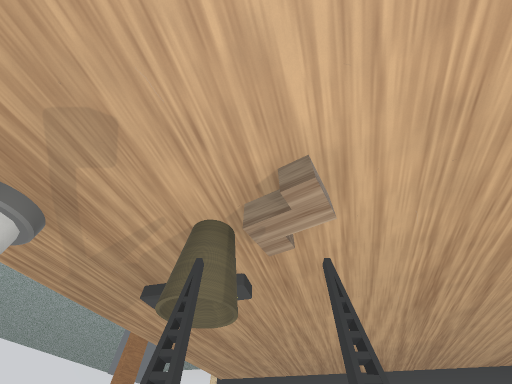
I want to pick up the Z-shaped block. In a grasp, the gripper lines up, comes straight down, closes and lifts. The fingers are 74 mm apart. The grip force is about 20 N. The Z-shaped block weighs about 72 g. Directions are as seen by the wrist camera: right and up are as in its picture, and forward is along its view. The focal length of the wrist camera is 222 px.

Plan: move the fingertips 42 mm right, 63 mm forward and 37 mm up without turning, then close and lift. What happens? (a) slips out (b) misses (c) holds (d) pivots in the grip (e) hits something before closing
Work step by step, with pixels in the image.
Open fingertips: (265, 198) and (348, 197)
Their height above the table: 17 mm
Way in: clear.
The fingers overlap it by 15 mm from their tips.
Width at the pads: 43 mm
Once gripped, the pads press on it about 30° from head-on.
Weight: about 72 g
Center of mass: (286, 210), 22 mm horizontally from the middle of where it's gripped
The pads can hold that.
Answer: c

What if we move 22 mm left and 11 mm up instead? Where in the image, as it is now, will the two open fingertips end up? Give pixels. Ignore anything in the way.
(167, 243) and (287, 242)

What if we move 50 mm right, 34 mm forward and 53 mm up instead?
(278, 179) and (375, 178)

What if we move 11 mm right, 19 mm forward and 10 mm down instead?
(225, 266) and (331, 266)

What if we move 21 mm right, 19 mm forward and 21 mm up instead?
(239, 222) and (345, 221)

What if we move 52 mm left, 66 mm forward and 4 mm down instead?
(163, 243) and (243, 243)

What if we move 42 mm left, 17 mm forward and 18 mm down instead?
(149, 279) and (255, 279)

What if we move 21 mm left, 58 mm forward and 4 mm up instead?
(195, 235) and (279, 235)

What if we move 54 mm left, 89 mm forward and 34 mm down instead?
(171, 266) and (243, 267)
